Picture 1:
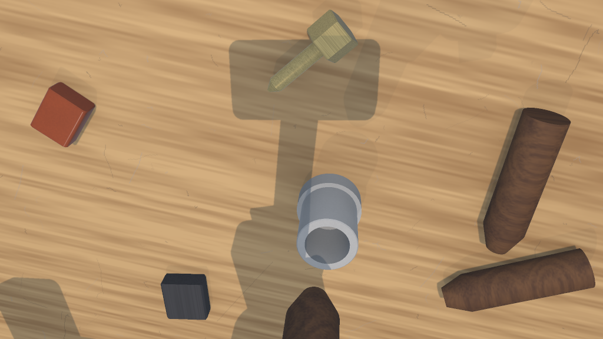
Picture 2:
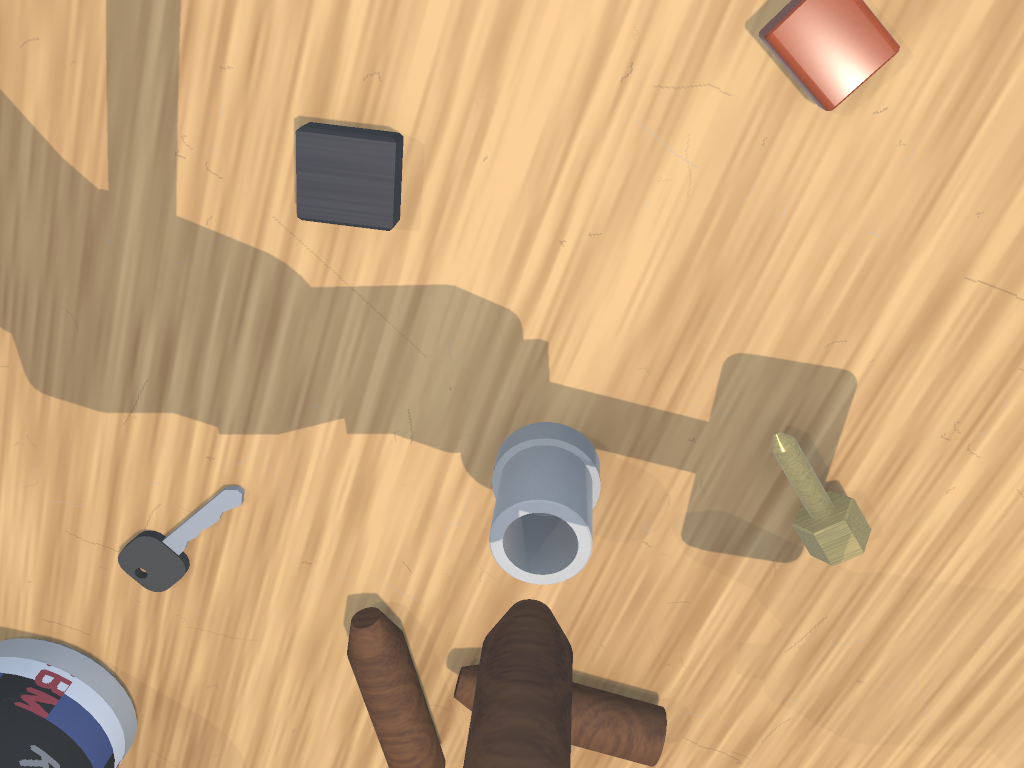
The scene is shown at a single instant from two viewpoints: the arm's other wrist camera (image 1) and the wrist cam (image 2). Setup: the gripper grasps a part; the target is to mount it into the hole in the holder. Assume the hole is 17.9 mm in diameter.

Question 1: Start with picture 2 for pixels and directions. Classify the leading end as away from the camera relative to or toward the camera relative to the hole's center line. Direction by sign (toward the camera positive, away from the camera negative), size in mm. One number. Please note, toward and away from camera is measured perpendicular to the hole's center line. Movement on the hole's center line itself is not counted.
3.5
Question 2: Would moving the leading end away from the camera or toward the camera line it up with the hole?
Away
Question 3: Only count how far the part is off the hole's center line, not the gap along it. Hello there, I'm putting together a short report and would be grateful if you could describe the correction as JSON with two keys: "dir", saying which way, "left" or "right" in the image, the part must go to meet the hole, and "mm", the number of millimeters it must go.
{"dir": "right", "mm": 0.6}
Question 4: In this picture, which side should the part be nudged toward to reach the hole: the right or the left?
It should be nudged toward the right.
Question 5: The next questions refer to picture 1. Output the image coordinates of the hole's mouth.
(327,245)
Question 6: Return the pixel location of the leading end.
(314,297)
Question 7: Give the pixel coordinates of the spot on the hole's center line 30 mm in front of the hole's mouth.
(324,297)
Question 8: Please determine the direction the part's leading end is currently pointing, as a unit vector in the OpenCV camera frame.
[0.08, -0.44, 0.90]
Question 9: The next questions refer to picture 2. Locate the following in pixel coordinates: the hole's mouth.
(540,544)
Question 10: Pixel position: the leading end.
(530,616)
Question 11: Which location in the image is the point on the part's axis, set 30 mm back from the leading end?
(519,736)
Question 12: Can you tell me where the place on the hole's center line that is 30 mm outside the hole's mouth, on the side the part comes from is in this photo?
(531,633)
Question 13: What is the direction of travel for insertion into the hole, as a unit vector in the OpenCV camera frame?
[0.09, -0.44, 0.90]
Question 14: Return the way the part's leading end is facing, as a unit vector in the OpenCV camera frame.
[0.08, -0.44, 0.90]
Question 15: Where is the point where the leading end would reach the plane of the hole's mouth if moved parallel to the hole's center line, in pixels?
(538,531)
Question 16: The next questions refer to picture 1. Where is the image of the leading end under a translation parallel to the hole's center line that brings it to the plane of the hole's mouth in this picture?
(318,246)
